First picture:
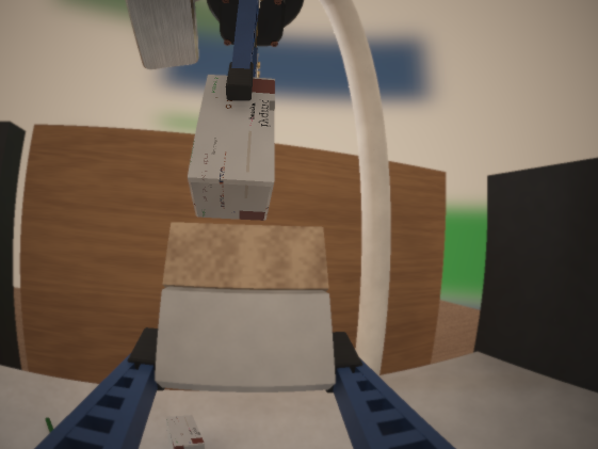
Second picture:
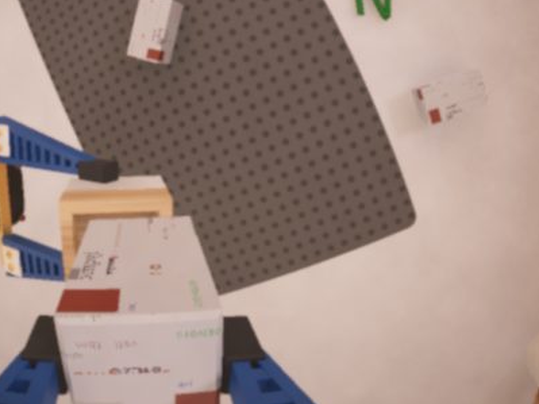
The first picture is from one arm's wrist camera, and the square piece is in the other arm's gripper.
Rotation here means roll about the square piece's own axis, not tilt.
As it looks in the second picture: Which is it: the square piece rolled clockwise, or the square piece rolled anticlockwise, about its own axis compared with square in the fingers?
Anticlockwise
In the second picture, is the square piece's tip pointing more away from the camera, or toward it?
Away
